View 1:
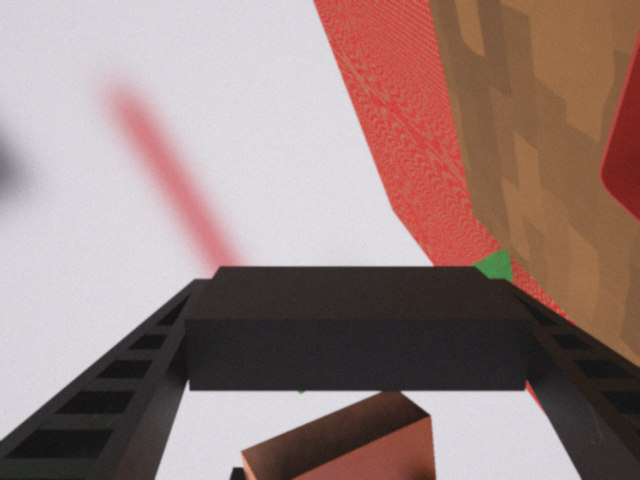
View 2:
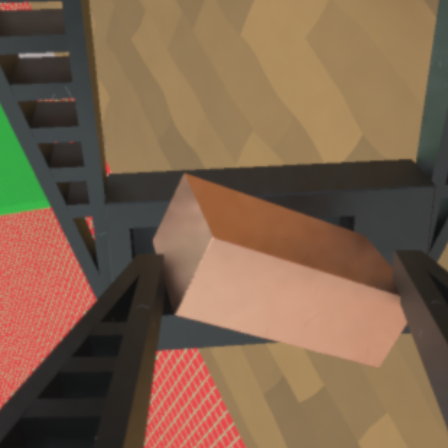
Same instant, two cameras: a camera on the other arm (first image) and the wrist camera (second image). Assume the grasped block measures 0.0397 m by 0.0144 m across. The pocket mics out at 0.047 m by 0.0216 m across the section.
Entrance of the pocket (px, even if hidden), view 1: (325, 355)
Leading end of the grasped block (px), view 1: (336, 432)
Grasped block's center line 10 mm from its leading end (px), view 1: (342, 470)
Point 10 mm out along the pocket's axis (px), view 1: (325, 393)
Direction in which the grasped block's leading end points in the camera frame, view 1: [-0.13, -0.95, -0.28]
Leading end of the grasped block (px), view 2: (262, 237)
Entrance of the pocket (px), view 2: (243, 267)
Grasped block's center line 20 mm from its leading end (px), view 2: (295, 294)
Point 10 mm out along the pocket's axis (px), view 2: (249, 291)
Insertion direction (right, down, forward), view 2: [-0.10, -0.43, 0.90]
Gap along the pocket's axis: 12 mm
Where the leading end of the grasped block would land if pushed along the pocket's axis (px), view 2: (254, 211)
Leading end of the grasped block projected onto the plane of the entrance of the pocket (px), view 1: (337, 383)
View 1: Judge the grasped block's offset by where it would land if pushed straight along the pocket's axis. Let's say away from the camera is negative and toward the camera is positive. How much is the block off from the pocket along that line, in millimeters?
+13 mm
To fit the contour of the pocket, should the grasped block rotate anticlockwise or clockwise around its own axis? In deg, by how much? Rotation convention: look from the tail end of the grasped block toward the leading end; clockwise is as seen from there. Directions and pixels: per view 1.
Anticlockwise, 26°
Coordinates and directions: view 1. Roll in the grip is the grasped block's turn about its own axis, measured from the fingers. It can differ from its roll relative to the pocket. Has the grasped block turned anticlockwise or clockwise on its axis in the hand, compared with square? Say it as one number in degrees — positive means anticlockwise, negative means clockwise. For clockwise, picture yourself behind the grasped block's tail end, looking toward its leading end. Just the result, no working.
-27
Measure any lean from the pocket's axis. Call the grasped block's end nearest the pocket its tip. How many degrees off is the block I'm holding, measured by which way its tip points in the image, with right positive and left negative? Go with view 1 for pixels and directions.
-8°
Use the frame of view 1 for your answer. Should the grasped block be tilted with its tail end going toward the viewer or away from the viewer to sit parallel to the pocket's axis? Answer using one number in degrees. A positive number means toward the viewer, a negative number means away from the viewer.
+2
